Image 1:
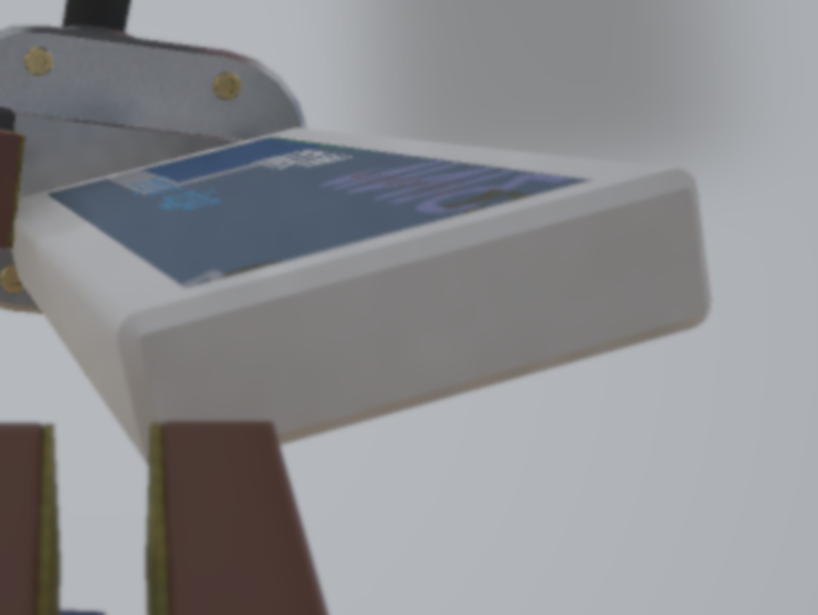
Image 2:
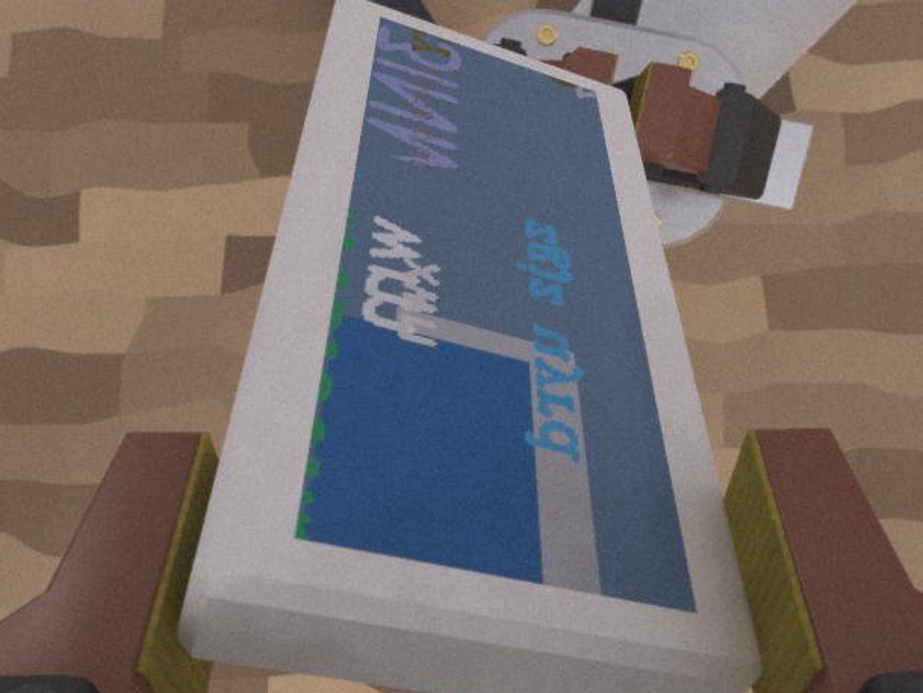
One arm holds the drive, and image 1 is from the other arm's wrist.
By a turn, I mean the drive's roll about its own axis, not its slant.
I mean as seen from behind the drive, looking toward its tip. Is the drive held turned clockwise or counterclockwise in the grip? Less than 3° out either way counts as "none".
Clockwise
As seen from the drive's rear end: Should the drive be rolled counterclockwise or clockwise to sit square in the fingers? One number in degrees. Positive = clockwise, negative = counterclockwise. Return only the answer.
-20
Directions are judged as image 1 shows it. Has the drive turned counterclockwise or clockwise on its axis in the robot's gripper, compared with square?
Counterclockwise
